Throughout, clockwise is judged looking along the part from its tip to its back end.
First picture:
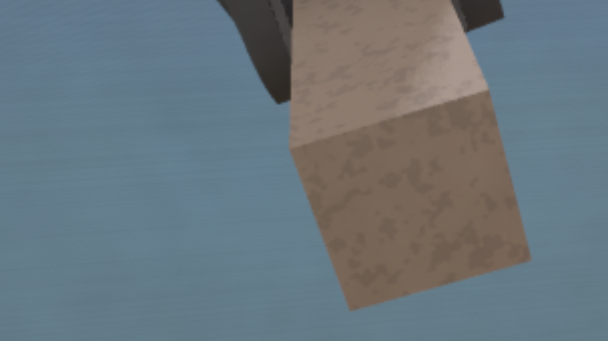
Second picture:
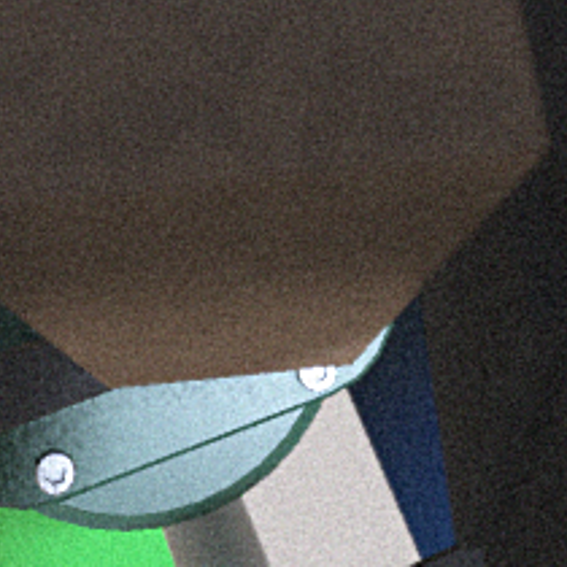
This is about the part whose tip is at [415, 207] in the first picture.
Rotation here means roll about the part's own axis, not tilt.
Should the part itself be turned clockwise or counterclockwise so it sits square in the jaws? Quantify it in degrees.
counterclockwise, 5 degrees
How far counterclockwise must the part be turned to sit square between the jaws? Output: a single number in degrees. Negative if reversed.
5
